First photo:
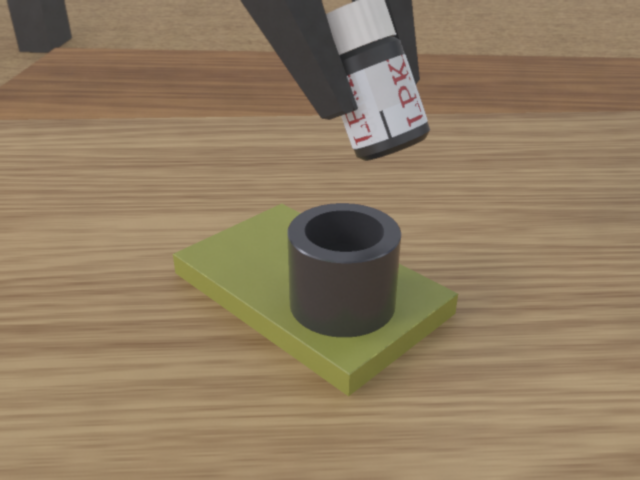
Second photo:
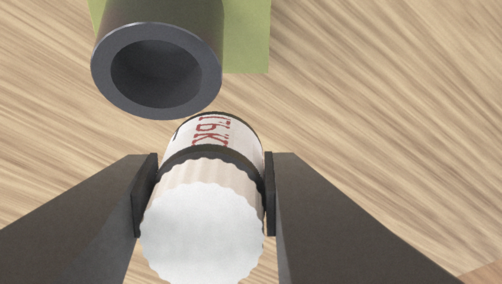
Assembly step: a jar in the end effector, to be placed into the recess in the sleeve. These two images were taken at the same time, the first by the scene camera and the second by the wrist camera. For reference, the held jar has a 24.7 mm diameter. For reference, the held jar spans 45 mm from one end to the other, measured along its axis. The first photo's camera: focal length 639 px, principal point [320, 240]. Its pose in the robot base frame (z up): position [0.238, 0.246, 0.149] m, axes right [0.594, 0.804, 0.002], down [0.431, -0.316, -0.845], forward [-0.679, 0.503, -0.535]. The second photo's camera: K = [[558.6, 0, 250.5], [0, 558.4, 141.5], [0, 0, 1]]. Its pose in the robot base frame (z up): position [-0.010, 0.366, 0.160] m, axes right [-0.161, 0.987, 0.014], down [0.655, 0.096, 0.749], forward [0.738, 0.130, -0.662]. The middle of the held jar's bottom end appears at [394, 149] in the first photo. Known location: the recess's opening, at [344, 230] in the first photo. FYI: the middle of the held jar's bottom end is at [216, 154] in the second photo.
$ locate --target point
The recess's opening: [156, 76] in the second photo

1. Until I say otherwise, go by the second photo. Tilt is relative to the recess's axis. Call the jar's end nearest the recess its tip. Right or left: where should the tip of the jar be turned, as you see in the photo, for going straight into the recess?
left

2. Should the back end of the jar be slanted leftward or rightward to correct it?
It should be slanted rightward.

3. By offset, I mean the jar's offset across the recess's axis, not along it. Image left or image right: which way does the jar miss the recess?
Image right

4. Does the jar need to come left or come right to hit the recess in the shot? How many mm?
Left, 18 mm

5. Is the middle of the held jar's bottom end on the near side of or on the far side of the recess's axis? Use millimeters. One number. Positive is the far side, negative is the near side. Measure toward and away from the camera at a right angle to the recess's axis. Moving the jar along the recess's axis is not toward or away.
3

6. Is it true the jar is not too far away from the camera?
No

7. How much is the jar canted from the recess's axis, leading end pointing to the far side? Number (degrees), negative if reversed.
28.6
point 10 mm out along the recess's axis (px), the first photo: [345, 203]
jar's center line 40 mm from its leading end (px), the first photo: [351, 25]
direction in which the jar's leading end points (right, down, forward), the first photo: [0.35, 0.92, 0.19]
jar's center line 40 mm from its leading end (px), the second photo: [203, 226]
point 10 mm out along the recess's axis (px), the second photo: [153, 100]
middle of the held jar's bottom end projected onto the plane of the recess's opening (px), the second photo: [218, 89]
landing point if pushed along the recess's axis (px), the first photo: [390, 216]
